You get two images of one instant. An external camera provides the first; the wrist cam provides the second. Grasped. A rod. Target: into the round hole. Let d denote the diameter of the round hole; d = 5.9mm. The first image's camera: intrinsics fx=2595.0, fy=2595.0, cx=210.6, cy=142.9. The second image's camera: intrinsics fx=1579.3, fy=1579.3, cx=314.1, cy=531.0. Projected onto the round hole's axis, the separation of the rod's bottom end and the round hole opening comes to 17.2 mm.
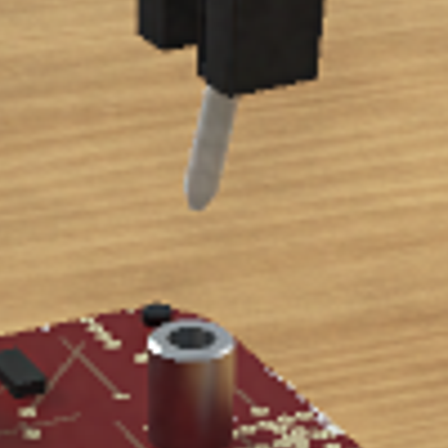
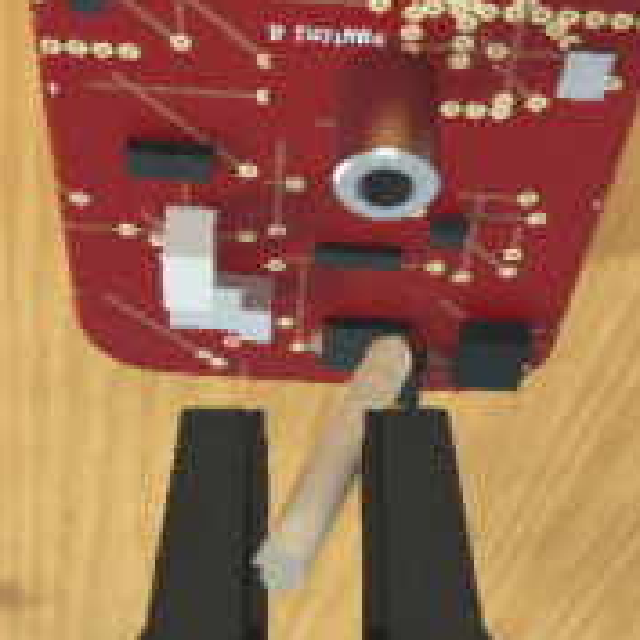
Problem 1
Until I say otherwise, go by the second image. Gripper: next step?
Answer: Swing the rod's tail end 15° right and 25° away from the camera, pivoting on its tip. Move the rod 1.5 mm left and 0.6 mm toward the camera. Then slide it straight in.
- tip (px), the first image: (195, 210)
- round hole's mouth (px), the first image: (191, 338)
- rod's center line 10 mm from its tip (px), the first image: (215, 126)
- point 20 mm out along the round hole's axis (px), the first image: (193, 183)
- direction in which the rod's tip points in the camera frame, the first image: [-0.22, 0.97, -0.07]
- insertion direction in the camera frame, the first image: [-0.02, 0.92, 0.38]
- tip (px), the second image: (397, 343)
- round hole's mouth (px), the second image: (385, 188)
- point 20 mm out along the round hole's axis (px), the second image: (380, 364)
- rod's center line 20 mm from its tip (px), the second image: (333, 466)
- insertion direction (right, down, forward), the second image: [0.04, -0.90, 0.44]
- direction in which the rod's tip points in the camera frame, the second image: [0.30, -0.60, 0.74]
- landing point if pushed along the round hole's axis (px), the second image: (400, 192)
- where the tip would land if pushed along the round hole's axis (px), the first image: (193, 344)
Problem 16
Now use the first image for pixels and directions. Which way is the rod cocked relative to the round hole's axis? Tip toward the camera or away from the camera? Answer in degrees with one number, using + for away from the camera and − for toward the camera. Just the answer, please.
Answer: -27
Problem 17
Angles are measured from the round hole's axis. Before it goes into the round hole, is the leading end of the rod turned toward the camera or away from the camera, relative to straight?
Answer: toward
